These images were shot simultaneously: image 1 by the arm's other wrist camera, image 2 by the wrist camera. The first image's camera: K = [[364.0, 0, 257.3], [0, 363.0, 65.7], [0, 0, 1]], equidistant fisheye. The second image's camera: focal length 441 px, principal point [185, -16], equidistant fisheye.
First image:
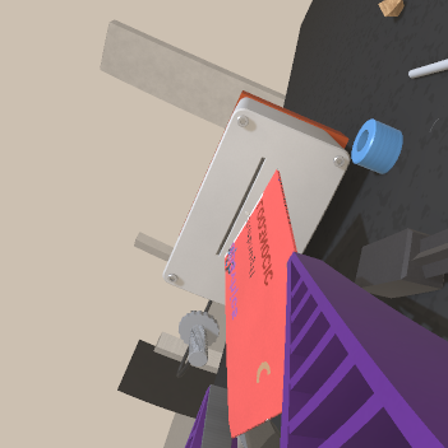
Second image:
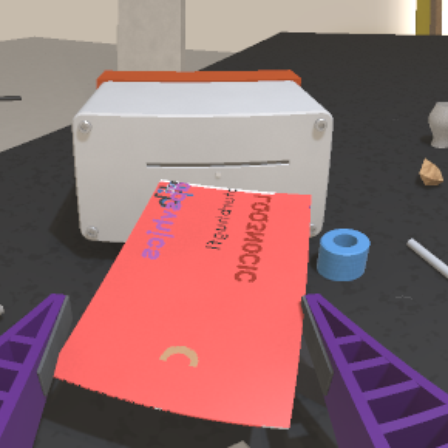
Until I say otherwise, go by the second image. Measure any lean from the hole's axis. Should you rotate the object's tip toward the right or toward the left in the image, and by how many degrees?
Toward the left, 17.2°
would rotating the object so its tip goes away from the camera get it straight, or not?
yes
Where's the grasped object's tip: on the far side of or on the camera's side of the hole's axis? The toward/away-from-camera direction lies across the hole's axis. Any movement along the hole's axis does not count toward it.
Far side
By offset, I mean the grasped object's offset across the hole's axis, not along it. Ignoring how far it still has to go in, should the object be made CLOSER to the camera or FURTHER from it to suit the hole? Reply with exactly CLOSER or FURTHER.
CLOSER
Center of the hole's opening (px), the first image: [239, 209]
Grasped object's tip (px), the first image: [249, 216]
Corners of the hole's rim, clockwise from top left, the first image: [261, 159], [264, 160], [219, 254], [216, 253]
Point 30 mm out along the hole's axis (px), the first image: [235, 238]
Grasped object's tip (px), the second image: [234, 189]
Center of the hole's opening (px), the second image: [218, 165]
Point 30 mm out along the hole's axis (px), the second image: [225, 201]
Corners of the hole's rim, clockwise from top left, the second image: [149, 163], [286, 160], [286, 164], [149, 166]
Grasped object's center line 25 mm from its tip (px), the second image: [220, 236]
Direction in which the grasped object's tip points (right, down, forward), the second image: [0.26, -0.20, 0.95]
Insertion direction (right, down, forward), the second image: [0.00, 0.00, 1.00]
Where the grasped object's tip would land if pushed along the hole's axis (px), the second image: [230, 172]
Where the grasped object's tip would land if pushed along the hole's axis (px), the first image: [250, 204]
